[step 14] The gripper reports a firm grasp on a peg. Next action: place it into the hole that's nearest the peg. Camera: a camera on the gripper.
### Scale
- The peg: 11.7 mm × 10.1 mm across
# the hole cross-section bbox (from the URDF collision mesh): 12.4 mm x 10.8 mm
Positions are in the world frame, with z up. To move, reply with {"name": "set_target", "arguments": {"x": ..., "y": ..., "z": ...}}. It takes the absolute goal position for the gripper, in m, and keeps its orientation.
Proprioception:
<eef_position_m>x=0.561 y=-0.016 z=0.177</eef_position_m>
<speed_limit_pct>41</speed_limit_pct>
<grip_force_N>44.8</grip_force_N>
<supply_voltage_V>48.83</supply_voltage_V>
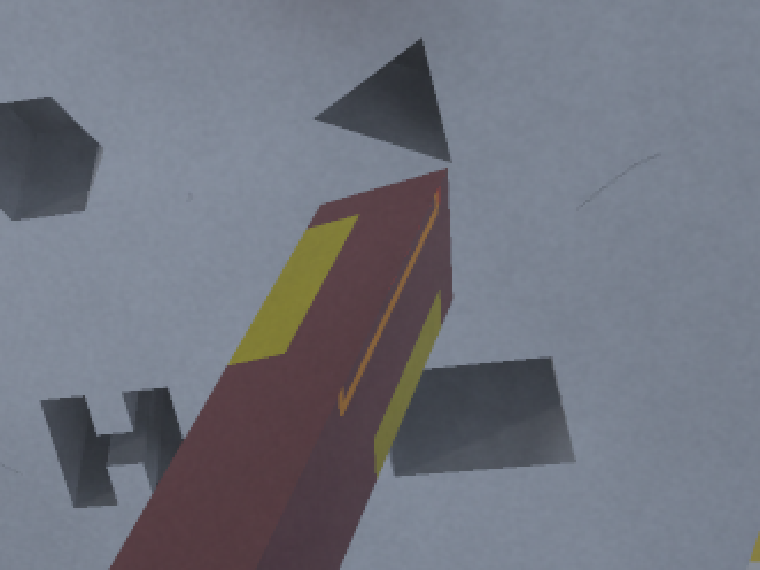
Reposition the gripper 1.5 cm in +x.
{"name": "set_target", "arguments": {"x": 0.576, "y": -0.016, "z": 0.177}}
